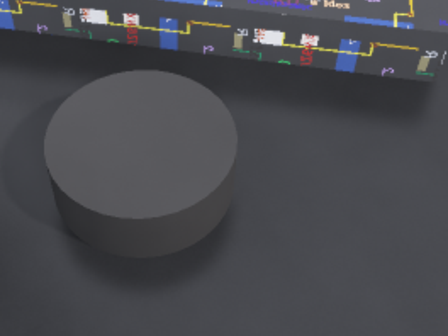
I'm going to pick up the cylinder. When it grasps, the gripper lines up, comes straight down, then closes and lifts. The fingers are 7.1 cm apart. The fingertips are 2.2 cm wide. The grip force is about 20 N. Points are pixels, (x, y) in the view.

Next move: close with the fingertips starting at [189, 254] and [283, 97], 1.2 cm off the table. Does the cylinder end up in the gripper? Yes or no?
No
